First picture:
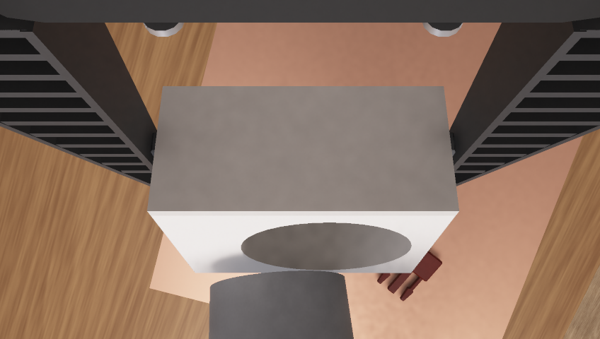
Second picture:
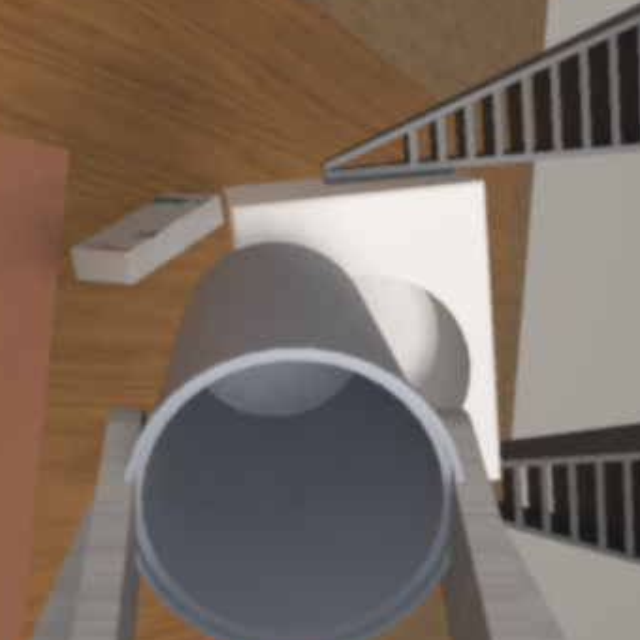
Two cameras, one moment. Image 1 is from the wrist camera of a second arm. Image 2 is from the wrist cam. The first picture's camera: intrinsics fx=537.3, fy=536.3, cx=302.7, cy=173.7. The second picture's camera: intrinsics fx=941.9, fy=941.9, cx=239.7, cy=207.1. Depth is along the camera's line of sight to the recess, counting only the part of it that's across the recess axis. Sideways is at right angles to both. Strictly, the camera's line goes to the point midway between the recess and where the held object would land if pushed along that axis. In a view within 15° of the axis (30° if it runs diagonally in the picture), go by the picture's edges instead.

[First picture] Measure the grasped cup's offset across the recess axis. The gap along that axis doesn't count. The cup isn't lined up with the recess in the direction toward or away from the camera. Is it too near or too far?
Too far

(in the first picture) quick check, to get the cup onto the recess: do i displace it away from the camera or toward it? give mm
toward the camera, 20 mm

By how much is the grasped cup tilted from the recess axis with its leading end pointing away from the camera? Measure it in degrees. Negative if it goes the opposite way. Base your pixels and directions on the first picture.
-4

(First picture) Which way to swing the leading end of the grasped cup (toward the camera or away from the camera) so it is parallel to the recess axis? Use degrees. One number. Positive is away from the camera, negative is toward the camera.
4

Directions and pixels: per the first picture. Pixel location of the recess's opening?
(325, 249)

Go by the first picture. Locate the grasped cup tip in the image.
(278, 283)

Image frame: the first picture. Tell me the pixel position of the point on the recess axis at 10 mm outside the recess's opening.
(326, 287)

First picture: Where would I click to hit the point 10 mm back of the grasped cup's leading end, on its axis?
(280, 318)

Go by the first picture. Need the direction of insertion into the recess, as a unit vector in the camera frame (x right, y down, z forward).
[0.00, -0.91, 0.41]

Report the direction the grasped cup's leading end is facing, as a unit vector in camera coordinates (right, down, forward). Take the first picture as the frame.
[-0.08, -0.94, 0.34]

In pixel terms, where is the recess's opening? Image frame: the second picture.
(370, 375)

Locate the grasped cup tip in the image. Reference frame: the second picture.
(274, 332)

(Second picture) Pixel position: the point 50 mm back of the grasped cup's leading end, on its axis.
(286, 446)

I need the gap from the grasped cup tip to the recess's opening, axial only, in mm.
4 mm

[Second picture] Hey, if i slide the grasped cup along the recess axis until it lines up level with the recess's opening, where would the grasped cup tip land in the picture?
(272, 326)

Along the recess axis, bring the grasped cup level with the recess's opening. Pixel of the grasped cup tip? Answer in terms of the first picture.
(278, 268)
